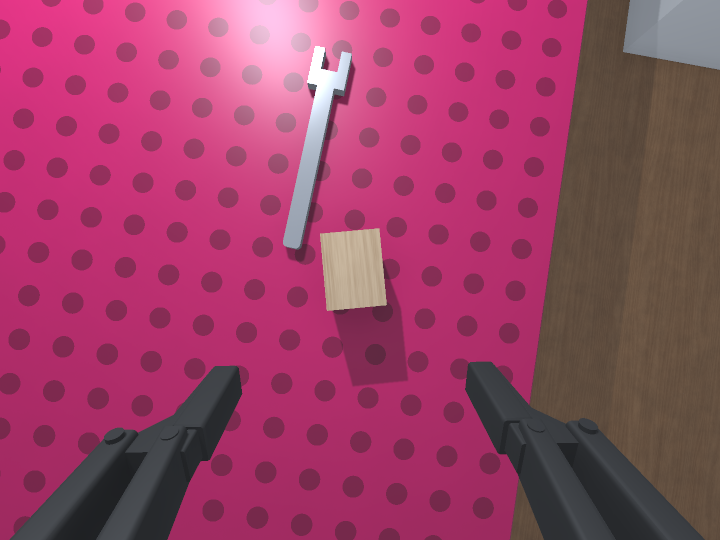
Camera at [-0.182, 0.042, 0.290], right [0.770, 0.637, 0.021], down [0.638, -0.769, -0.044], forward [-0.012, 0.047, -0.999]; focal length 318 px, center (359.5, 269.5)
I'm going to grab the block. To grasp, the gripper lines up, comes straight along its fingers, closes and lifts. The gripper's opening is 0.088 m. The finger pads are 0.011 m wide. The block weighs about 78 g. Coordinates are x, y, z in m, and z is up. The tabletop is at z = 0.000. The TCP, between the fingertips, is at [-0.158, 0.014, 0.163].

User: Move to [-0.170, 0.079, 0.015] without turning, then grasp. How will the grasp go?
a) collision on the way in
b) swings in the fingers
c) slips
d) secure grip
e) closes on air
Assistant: a

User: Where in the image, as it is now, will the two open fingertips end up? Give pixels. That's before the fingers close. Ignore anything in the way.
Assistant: [340, 261] and [441, 260]

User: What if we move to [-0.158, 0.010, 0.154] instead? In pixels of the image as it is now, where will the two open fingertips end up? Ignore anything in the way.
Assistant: [241, 382] and [452, 378]

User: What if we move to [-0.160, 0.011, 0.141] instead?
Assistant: [251, 369] and [442, 366]
